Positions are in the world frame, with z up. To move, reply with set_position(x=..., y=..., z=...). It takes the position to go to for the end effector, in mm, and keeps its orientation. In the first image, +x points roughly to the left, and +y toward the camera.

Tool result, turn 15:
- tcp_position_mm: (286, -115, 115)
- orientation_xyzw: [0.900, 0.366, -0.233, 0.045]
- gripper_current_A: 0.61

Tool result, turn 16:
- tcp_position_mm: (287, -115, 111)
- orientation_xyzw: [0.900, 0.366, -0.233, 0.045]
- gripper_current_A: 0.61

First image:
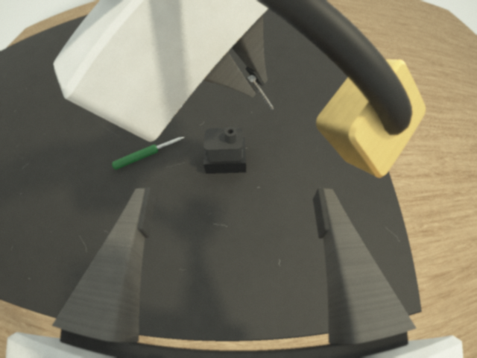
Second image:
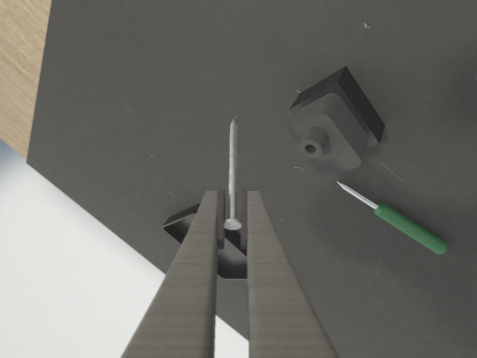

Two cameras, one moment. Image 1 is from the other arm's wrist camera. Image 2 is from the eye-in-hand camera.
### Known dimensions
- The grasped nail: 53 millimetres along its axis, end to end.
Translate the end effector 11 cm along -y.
set_position(x=287, y=-225, z=111)
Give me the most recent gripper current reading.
0.61 A
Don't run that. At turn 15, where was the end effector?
(286, -115, 115)
